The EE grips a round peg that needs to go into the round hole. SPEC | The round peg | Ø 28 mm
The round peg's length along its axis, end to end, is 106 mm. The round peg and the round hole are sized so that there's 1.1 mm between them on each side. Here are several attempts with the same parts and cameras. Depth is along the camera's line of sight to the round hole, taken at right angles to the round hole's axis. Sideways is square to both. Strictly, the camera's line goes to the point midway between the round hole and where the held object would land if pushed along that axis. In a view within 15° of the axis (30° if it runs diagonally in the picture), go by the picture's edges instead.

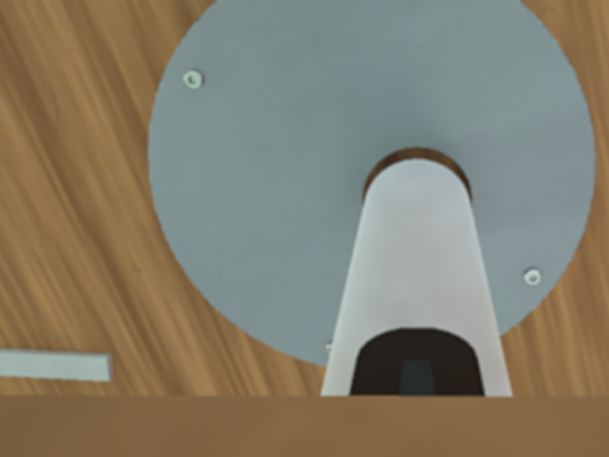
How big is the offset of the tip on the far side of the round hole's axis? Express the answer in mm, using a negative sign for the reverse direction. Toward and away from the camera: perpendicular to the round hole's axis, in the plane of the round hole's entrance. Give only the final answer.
0.0

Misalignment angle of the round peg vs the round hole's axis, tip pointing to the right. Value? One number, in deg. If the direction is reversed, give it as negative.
0

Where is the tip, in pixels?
(417, 210)

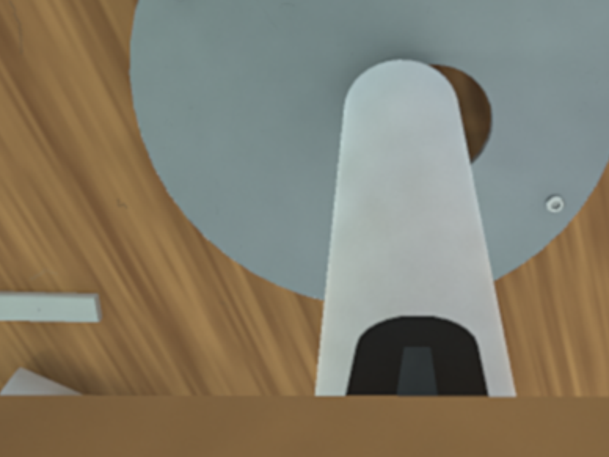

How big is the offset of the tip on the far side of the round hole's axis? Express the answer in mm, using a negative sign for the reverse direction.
-4.9

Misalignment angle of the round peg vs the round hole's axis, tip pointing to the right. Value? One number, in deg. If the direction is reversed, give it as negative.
2

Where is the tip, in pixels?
(401, 113)

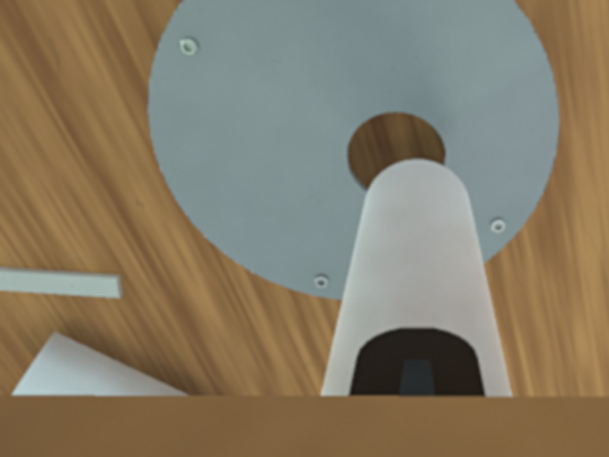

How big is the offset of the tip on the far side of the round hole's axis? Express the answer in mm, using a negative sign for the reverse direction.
0.1

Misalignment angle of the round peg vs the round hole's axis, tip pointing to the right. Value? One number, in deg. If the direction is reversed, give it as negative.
1

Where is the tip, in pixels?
(417, 210)

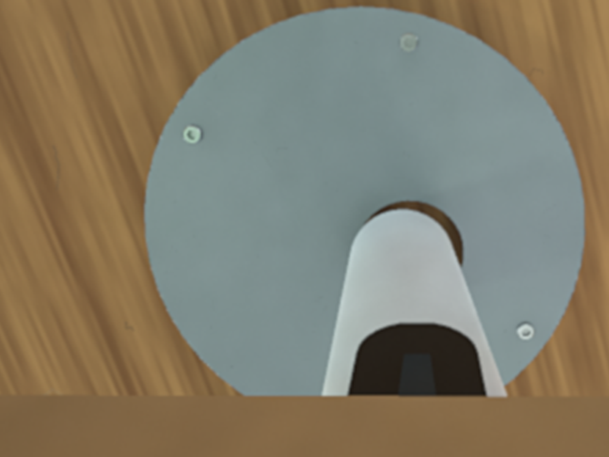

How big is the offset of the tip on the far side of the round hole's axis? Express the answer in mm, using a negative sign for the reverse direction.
0.2

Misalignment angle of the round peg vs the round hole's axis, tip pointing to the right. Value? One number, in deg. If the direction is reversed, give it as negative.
-2

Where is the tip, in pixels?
(402, 260)

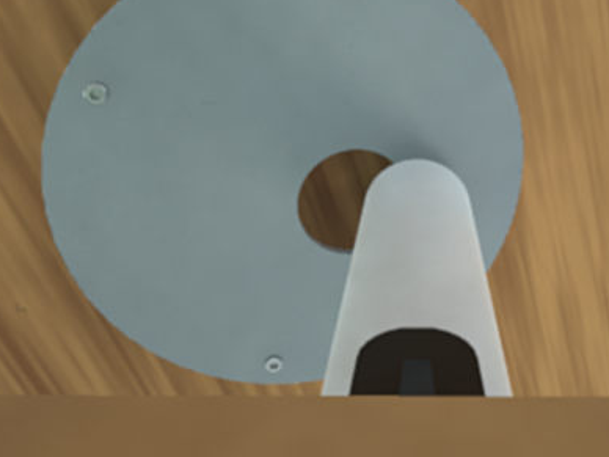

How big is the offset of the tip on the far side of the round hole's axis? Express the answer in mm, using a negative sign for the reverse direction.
7.9

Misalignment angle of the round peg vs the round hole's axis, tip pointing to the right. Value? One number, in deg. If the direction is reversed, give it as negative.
12

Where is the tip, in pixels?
(417, 210)

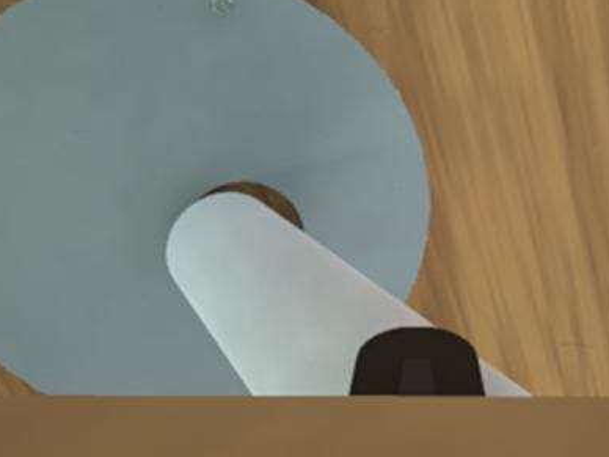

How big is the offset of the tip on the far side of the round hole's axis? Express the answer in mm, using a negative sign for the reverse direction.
1.0

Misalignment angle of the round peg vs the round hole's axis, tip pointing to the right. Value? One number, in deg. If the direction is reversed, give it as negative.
-20

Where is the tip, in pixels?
(225, 247)

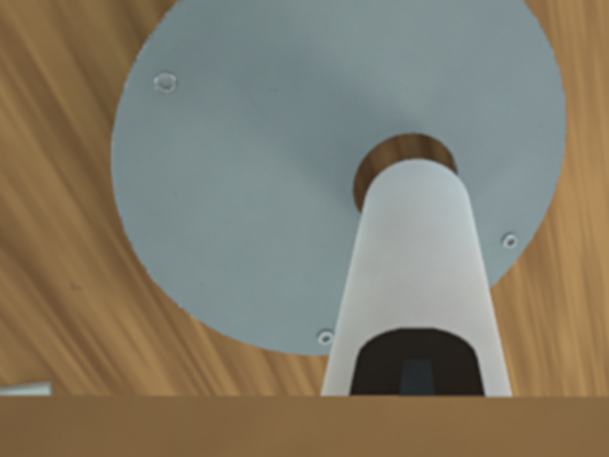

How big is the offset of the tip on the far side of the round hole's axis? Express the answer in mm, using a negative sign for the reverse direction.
2.4

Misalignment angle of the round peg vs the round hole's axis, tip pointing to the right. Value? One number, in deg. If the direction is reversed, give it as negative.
11

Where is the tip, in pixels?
(417, 210)
